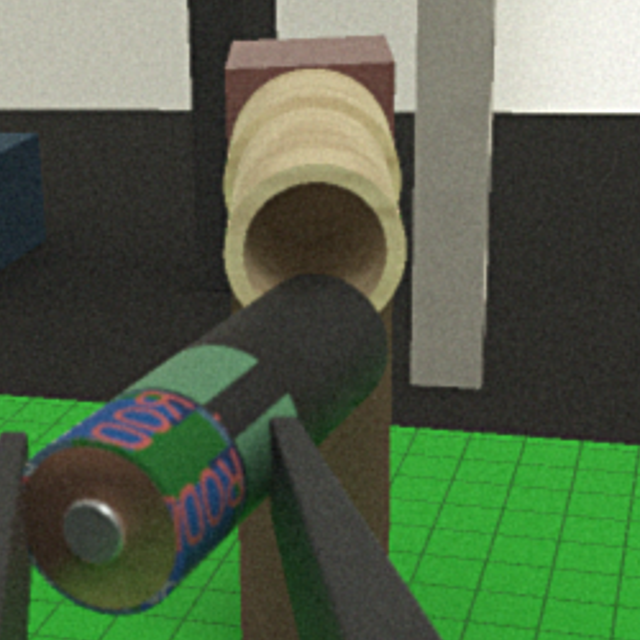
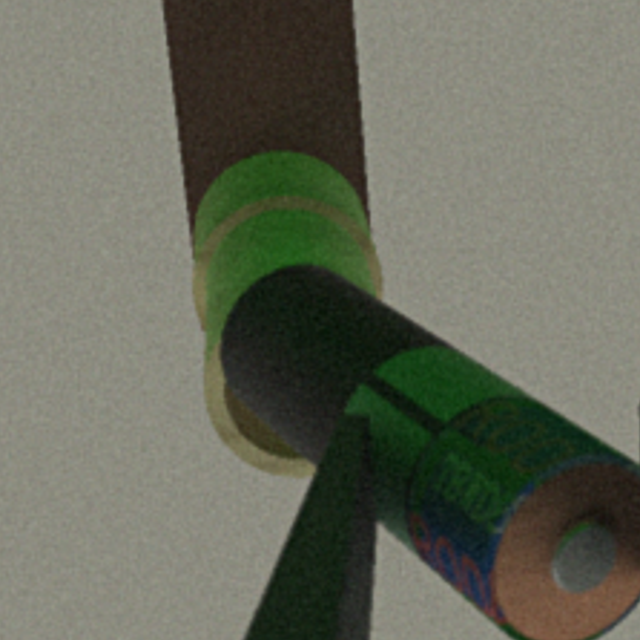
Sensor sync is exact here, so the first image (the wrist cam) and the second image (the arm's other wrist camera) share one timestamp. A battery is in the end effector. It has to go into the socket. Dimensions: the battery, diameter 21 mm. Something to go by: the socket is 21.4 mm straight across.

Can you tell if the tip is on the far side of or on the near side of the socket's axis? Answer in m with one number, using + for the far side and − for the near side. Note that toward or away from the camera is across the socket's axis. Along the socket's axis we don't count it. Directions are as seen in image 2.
-0.0107

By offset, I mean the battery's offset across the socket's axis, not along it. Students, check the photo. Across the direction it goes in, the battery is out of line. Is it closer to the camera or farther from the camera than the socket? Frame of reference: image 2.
Closer

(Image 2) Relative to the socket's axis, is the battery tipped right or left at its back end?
right

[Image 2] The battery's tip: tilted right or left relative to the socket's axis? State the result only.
left
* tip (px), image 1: (319, 342)
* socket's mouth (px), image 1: (314, 252)
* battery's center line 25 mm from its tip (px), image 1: (254, 397)
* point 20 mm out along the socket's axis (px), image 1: (316, 291)
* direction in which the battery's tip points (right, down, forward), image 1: [0.46, -0.34, 0.82]
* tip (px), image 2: (294, 341)
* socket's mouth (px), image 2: (302, 388)
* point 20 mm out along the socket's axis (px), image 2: (309, 445)
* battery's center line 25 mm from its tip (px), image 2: (378, 403)
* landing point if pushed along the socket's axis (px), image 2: (291, 316)
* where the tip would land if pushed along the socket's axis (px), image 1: (318, 321)
